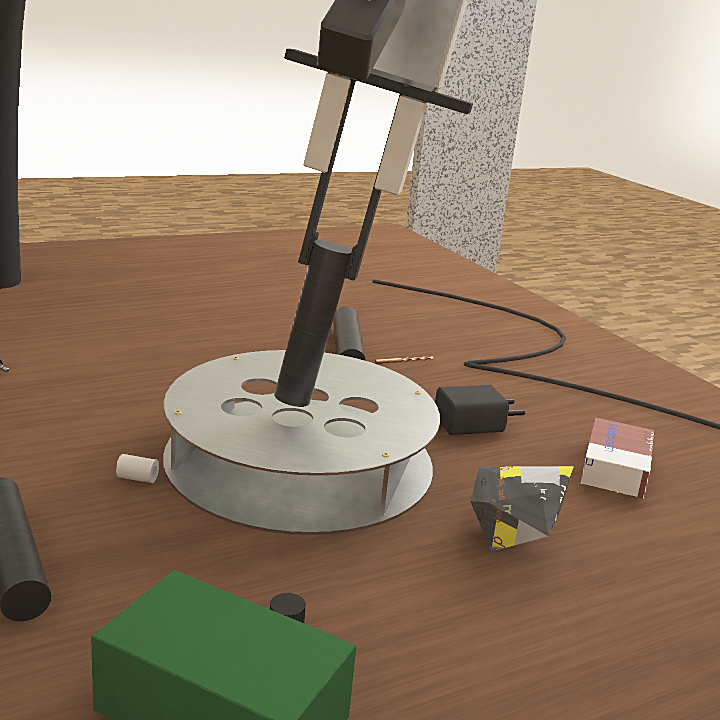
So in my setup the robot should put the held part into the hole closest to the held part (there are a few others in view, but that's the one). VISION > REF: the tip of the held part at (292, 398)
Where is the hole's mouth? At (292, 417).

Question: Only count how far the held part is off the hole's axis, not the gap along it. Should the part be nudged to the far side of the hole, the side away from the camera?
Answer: No

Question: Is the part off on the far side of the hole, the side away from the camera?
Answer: Yes

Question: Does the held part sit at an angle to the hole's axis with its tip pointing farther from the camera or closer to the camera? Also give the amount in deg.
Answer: 2° closer

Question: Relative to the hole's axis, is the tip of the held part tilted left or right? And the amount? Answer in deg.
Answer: 11° left

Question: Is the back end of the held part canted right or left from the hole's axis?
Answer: right

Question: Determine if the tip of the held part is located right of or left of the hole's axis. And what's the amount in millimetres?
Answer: 1.2 mm left

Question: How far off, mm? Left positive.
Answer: 1.2 mm

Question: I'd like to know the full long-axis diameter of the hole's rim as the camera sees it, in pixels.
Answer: 41

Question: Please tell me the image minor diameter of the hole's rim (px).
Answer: 19

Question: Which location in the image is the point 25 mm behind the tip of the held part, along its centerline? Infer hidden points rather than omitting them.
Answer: (301, 362)

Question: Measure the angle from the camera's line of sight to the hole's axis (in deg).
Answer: 63

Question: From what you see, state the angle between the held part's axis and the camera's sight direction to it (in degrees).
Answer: 67

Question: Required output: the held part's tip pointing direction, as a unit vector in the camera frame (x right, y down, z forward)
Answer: [-0.27, 0.91, 0.32]

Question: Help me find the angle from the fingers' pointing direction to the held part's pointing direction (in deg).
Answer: 0

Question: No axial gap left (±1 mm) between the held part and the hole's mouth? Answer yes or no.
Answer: no

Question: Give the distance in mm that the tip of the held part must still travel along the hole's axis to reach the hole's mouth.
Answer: 11.3 mm

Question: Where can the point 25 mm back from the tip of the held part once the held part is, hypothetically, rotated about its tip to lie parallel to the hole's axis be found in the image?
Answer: (294, 362)

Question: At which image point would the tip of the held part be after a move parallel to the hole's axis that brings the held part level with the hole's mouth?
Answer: (291, 414)
